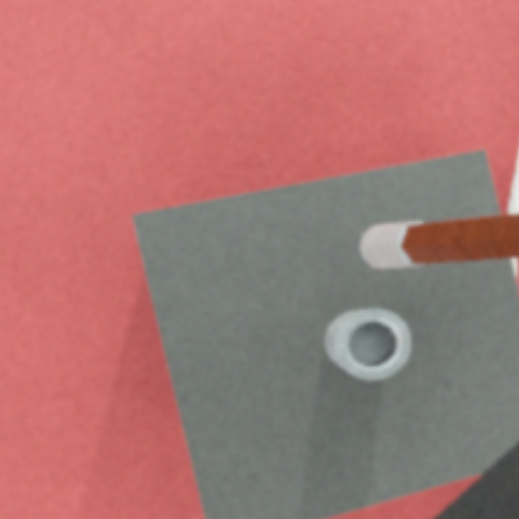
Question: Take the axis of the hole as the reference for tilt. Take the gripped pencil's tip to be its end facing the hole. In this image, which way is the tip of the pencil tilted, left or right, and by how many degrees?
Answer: Left, 26 degrees

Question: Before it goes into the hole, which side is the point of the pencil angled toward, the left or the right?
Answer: It's angled toward the left.

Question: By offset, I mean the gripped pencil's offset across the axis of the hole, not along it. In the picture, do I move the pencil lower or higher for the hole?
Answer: Move it lower in the picture.

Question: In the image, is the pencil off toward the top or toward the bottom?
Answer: Top
